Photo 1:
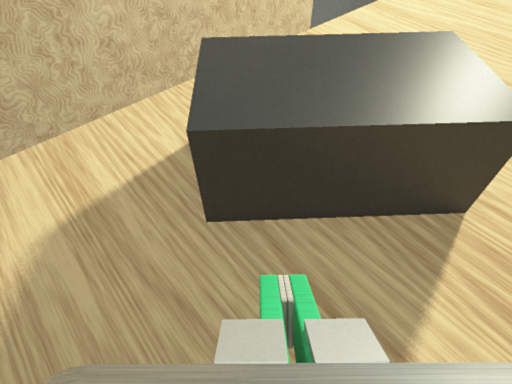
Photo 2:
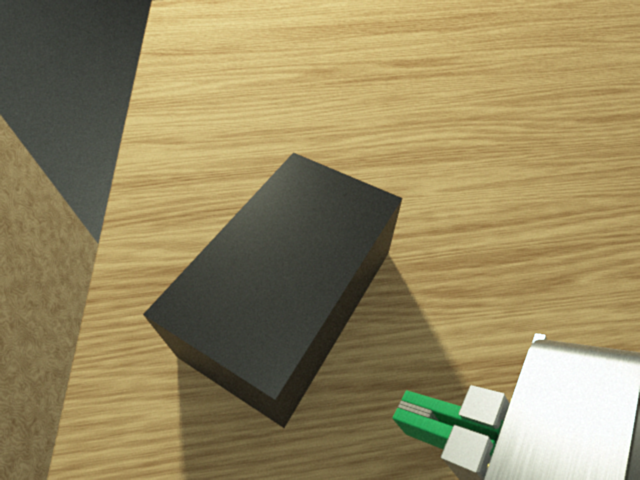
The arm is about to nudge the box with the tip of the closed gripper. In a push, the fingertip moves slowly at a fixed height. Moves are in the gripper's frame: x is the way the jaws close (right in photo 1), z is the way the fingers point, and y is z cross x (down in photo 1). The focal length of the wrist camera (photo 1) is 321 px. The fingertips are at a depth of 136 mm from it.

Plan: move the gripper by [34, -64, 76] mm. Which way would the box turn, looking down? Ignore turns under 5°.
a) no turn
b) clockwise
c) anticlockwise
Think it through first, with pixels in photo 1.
The push goes from [282, 295] to [328, 141].
In photo 1, it goes mostly up.
The center of mass is at [332, 124].
The push's line passes through the center of mass.
Pushing up, through the center of mass, slides it with almost no turn.
Answer: a

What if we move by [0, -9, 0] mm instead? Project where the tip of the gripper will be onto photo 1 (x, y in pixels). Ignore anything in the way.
[282, 275]

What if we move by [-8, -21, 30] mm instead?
[263, 227]

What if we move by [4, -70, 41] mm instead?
[285, 130]

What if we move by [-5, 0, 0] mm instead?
[271, 295]
